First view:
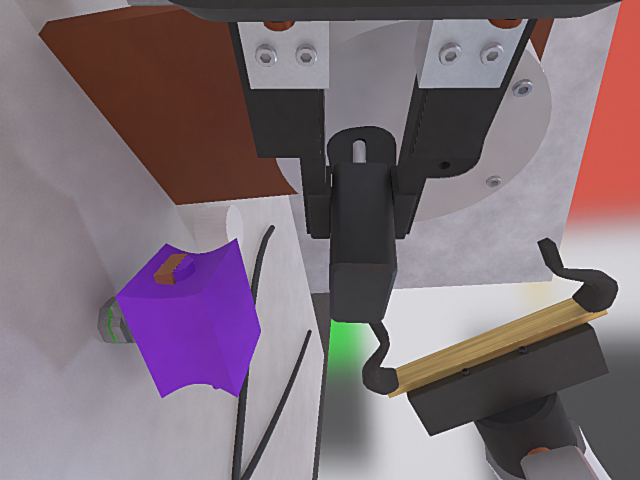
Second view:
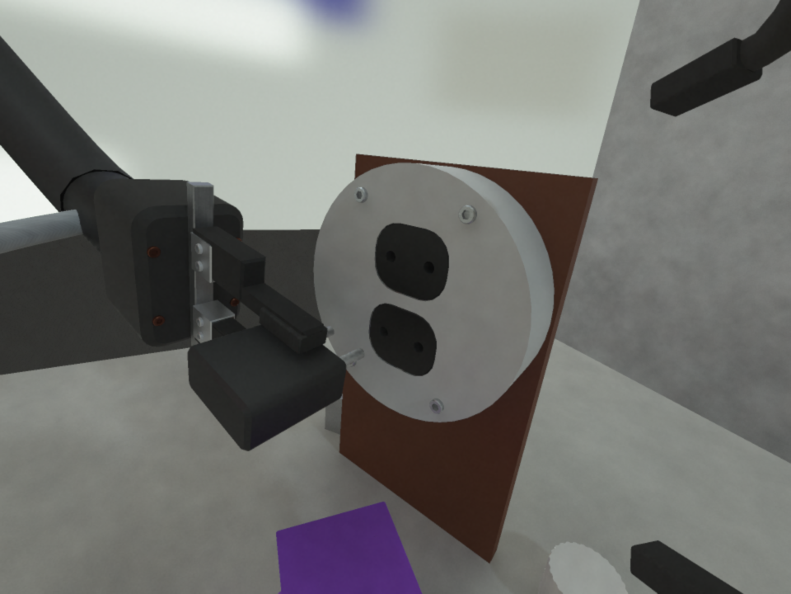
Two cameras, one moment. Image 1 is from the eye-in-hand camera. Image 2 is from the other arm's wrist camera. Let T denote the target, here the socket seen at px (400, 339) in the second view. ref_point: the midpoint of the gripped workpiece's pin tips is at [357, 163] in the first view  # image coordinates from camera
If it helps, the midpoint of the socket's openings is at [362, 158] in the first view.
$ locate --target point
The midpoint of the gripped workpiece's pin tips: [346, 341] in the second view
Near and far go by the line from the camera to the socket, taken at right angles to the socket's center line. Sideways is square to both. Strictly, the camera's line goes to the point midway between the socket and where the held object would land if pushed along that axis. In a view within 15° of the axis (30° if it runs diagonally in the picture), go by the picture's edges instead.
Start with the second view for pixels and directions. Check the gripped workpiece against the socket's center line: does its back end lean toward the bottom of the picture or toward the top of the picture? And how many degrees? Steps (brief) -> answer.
Tip at [346, 341]
50 mm back along its center line: [232, 390]
If it were straight, that would be at [235, 391]
The difference has a component of 2.4 px toward the top of the picture
At about 3.12 px/mm, that's 2.4 / 3.12 = 0.8 mm
Its back end leans asin(0.8 / 50) = 1° that way, so its tip points toward the bottom of the picture
Answer: Up, 1 deg

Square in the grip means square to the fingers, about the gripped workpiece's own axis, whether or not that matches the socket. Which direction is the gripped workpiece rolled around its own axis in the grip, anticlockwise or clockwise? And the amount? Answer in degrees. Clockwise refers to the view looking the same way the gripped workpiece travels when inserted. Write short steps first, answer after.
Across its tip, its midline runs from [328, 328] to [365, 355]
Square in the fingers, that would run from [328, 328] to [365, 355]
So it's rolled about 0°
Answer: 0 deg

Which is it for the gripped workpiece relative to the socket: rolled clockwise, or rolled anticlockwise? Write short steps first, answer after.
Across its tip, its midline runs from [328, 328] to [365, 355]
Matched to the socket, that would run from [328, 331] to [365, 351]
So it's rolled about 8° clockwise
Answer: Clockwise

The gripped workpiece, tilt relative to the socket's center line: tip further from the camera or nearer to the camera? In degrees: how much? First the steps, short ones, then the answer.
Tip at [346, 341]
50 mm back along its center line: [232, 390]
If it were straight, that would be at [235, 391]
The difference has a component of 2.5 px further from the camera
At about 1.37 px/mm, that's 2.5 / 1.37 = 1.8 mm
Its back end leans asin(1.8 / 50) = 2° that way, so its tip points nearer to the camera
Answer: Nearer, 2 deg

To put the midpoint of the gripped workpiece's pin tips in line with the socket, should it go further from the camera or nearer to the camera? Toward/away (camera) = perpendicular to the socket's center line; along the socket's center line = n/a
Nearer

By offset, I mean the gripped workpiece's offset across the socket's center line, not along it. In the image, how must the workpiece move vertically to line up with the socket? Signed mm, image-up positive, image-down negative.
-9.5 mm

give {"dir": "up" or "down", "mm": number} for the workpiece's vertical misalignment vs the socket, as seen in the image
{"dir": "up", "mm": 9.5}

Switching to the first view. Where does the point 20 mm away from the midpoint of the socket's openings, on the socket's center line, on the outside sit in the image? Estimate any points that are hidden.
[363, 195]

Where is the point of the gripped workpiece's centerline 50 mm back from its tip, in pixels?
[359, 282]

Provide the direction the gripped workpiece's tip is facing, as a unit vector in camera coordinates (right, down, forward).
[0.04, -0.83, 0.55]

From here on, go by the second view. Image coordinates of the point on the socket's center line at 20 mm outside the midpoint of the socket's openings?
[370, 355]

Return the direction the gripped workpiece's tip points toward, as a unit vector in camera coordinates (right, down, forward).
[0.64, -0.22, 0.74]

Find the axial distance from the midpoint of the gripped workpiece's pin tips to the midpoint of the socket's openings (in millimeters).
17.0 mm

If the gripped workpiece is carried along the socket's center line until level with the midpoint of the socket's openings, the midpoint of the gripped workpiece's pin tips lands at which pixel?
[372, 329]

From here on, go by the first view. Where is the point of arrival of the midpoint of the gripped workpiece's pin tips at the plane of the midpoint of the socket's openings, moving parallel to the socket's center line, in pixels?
[356, 131]

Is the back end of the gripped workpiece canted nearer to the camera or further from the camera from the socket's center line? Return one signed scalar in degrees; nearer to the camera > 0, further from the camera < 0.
2

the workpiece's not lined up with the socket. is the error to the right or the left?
to the left

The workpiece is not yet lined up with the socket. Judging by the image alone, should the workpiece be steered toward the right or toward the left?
Toward the right
